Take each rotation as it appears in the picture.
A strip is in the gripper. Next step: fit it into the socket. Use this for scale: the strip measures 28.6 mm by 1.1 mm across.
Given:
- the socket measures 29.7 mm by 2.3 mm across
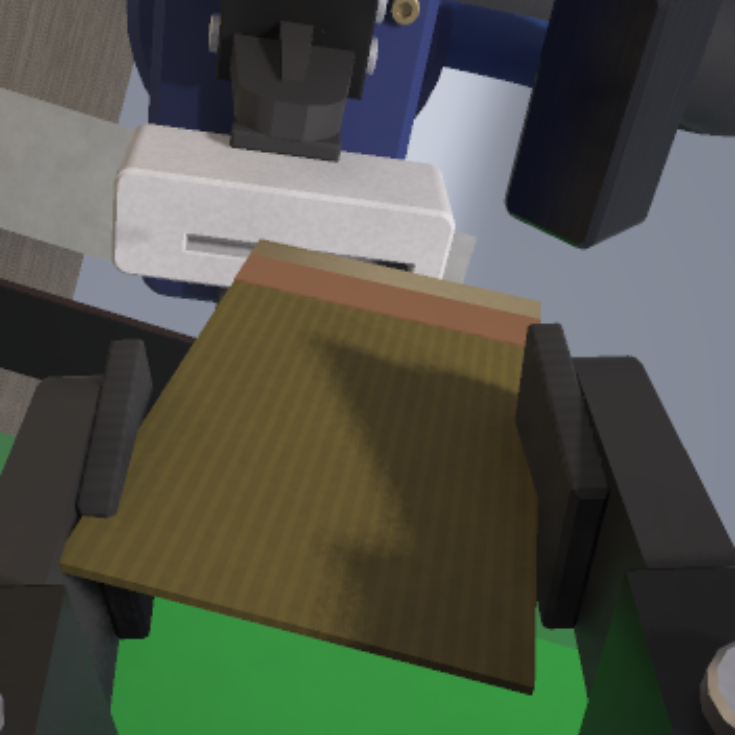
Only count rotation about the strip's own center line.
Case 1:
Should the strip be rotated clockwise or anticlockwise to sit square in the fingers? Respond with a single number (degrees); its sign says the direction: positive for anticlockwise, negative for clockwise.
11
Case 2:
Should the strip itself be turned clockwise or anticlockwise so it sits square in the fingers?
anticlockwise
